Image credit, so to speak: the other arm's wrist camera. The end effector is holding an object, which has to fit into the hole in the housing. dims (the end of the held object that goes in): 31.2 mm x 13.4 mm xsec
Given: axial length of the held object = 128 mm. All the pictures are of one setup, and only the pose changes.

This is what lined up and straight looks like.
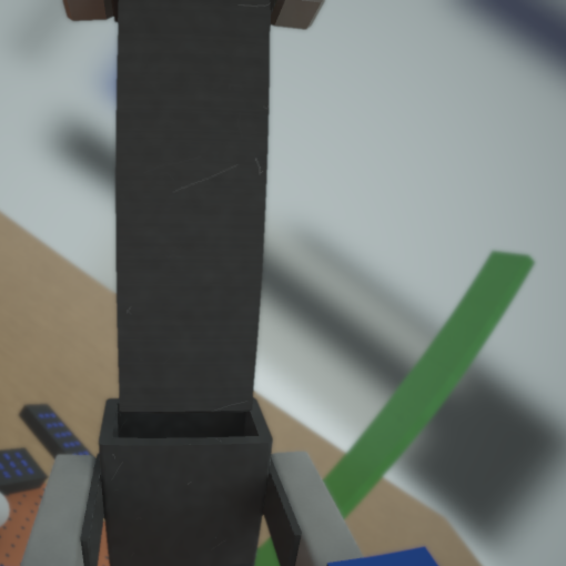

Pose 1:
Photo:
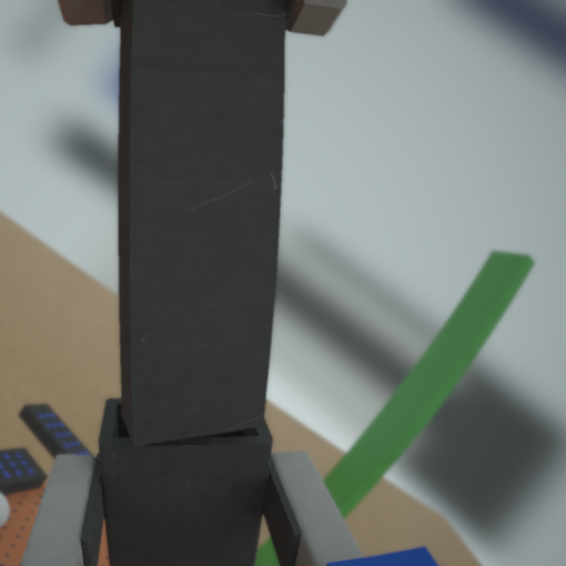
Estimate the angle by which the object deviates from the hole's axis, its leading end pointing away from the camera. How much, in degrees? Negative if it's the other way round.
0.0
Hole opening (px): [184, 419]
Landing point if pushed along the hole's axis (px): [191, 432]
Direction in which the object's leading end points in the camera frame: [-0.02, 0.96, 0.28]
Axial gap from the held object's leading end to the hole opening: 2 mm

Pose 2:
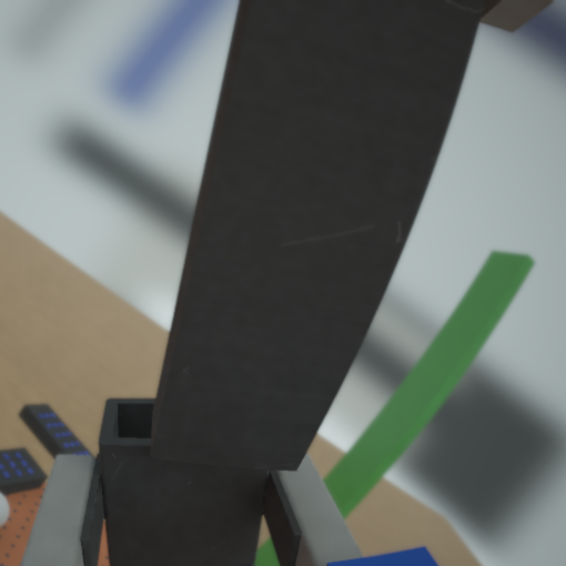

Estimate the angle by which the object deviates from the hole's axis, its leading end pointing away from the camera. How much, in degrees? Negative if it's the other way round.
15.7
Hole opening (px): [184, 419]
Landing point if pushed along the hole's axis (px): [221, 459]
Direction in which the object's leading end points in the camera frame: [-0.18, 0.83, 0.53]
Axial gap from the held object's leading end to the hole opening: 4 mm

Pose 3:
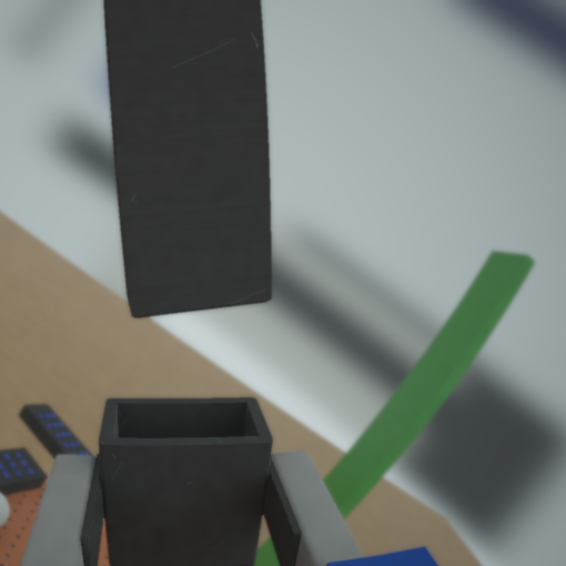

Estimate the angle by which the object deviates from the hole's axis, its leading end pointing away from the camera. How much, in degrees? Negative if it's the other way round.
3.5
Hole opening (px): [184, 419]
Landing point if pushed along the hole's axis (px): [193, 419]
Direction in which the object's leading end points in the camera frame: [0.06, 0.94, 0.34]
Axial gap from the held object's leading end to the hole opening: 31 mm

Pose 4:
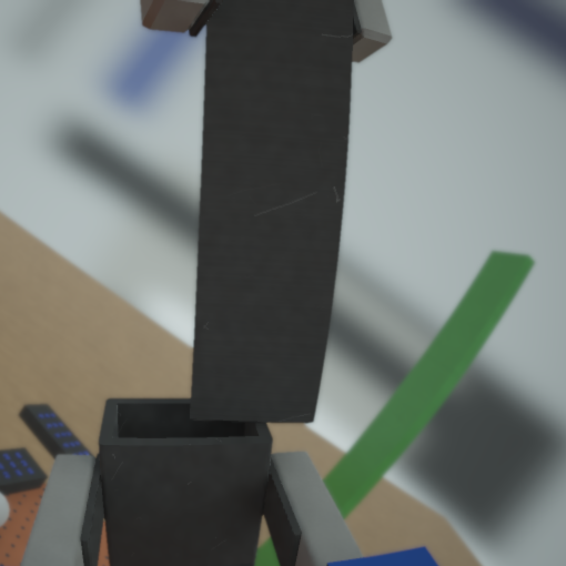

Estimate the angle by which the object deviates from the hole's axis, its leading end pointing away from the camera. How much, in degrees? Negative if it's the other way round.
1.4

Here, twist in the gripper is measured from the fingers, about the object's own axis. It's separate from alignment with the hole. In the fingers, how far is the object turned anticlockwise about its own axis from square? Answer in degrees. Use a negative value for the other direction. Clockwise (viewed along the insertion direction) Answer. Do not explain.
-22.1
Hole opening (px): [184, 419]
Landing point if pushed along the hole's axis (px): [249, 412]
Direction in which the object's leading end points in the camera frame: [-0.03, 0.95, 0.31]
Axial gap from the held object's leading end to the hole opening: 1 mm

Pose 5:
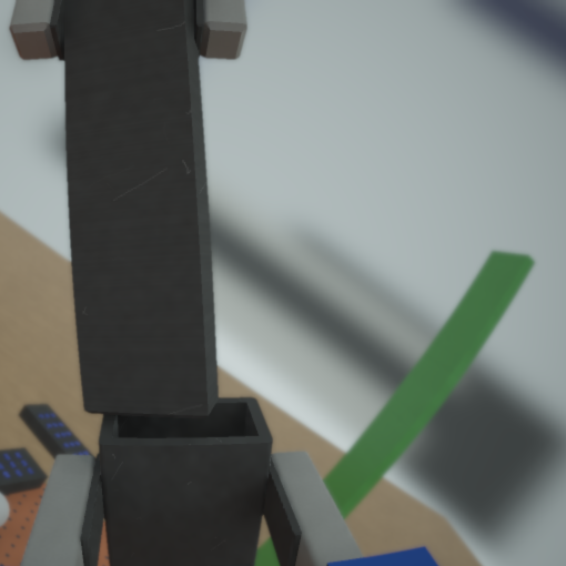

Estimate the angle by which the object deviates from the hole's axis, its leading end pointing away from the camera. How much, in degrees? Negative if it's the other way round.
-11.3

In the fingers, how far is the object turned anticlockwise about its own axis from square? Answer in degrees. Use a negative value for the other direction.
-17.7
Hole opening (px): [184, 419]
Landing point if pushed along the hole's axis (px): [152, 419]
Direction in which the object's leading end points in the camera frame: [0.06, 0.99, 0.09]
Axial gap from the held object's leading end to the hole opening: 3 mm
